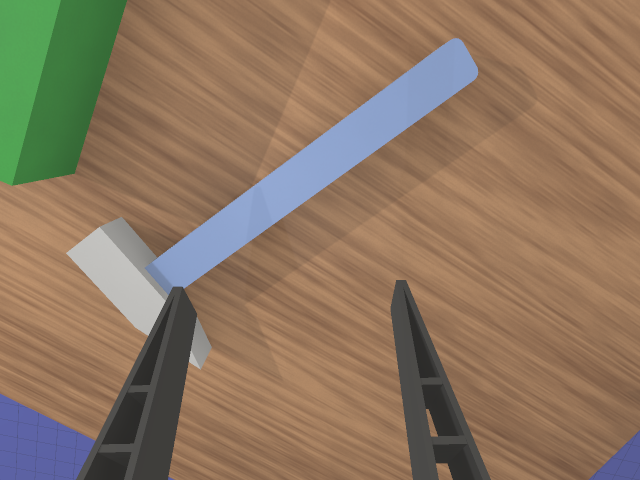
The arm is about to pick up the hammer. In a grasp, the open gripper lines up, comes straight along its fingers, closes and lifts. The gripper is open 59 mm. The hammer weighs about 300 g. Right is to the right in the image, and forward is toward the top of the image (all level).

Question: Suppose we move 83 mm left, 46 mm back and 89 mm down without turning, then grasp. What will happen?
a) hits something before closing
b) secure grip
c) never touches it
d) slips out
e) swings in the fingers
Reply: b
